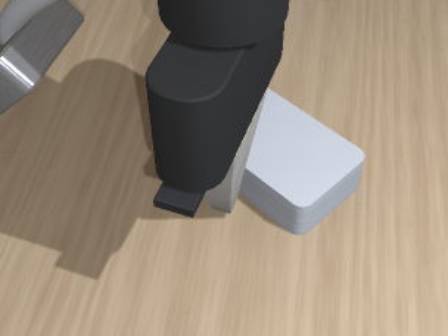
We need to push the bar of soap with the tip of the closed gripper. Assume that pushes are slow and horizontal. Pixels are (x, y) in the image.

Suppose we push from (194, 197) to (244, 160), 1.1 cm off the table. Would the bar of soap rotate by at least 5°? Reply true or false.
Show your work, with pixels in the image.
In the image, it goes mostly right.
The center of mass is at (276, 155).
The push's line passes above the center of mass.
Pushing right, above the center of mass, turns it clockwise.
Answer: true
